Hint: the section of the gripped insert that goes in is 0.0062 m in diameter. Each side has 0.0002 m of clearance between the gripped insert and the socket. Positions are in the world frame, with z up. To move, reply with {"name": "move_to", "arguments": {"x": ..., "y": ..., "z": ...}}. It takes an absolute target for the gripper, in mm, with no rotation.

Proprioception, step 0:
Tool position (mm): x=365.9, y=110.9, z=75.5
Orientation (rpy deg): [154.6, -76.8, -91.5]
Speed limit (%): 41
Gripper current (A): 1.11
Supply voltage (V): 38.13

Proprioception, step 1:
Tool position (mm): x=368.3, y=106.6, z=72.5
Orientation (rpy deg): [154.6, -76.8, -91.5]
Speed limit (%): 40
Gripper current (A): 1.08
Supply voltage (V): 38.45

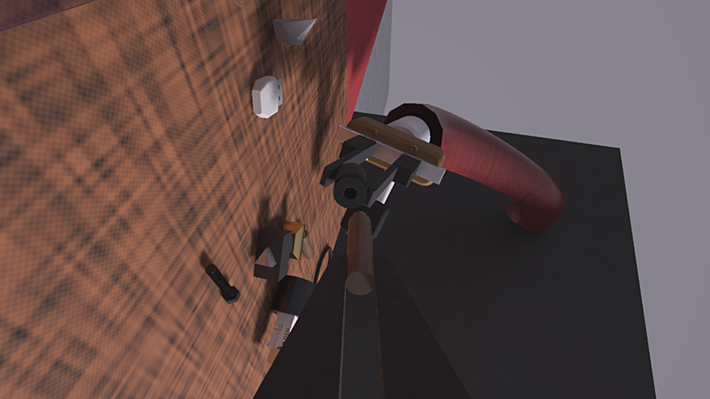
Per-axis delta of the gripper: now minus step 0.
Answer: x=2.4, y=-4.3, z=-3.0
